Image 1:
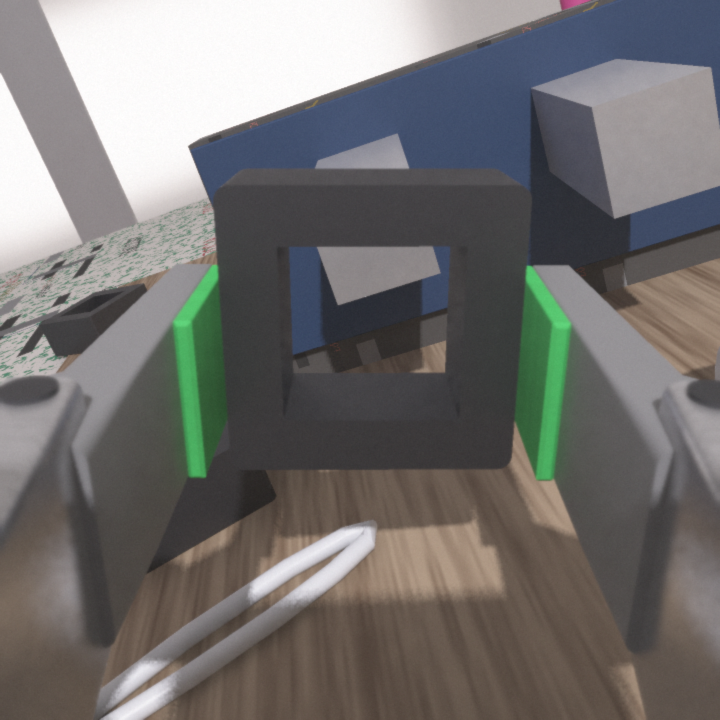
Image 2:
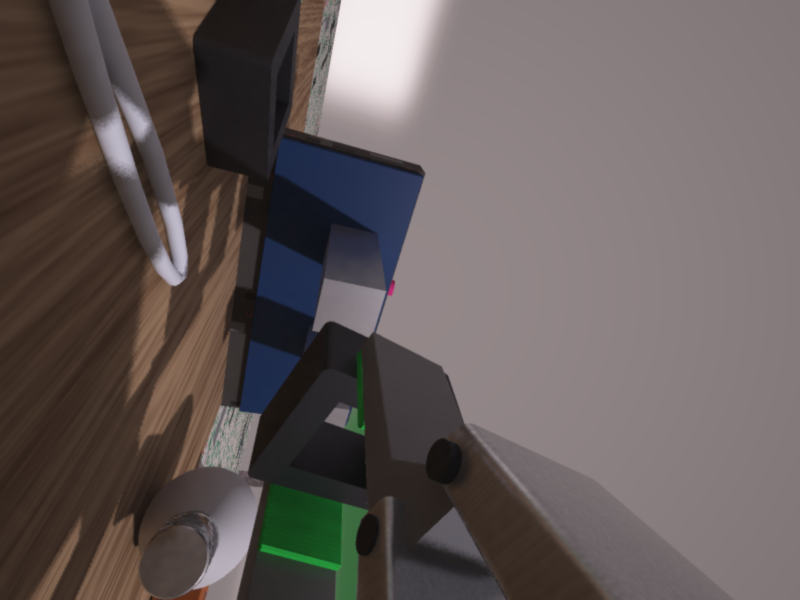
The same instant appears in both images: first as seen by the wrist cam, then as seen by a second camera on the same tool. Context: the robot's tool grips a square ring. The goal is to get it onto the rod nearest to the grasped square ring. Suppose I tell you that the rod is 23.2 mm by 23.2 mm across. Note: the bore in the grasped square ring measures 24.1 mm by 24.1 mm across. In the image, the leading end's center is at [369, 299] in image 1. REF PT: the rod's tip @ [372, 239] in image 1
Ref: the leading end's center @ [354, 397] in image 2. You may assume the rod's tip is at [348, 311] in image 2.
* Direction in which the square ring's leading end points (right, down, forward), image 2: [-0.12, -0.50, 0.85]
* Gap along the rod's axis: 45.9 mm
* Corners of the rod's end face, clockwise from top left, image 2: [324, 278], [386, 291], [370, 341], [312, 330]
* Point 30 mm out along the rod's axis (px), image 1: [373, 281]
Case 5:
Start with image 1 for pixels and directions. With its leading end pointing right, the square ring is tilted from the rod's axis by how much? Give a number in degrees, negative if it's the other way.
-0.7
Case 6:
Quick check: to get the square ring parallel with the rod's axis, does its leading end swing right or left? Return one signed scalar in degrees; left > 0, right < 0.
-0.7
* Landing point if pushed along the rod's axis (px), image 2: [354, 312]
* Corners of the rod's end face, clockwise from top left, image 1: [301, 204], [409, 168], [440, 273], [338, 305]
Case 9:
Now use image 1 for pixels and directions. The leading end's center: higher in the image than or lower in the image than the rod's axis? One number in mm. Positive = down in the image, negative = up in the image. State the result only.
-2.0
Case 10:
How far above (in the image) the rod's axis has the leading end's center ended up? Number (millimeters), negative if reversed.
2.0
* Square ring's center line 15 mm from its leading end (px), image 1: [371, 330]
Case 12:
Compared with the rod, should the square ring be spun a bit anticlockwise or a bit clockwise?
anticlockwise
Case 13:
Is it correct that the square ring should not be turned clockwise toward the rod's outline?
Yes
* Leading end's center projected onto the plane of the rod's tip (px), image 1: [368, 229]
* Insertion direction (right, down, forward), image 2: [-0.10, -0.48, 0.87]
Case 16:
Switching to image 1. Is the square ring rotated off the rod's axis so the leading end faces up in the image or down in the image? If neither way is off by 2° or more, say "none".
Down
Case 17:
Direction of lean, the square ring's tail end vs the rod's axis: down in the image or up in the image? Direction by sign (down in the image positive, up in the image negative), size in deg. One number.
-2.5
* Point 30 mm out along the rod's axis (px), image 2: [347, 361]
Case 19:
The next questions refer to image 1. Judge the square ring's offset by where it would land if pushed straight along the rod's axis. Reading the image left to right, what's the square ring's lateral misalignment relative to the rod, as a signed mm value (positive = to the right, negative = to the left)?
-0.8 mm
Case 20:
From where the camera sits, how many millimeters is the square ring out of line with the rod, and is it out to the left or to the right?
0.8 mm, to the left
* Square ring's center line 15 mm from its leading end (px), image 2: [356, 441]
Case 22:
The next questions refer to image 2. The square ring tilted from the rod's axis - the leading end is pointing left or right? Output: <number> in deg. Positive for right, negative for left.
-1.8
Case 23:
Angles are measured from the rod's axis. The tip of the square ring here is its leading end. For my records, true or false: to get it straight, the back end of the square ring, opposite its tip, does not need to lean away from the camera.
True
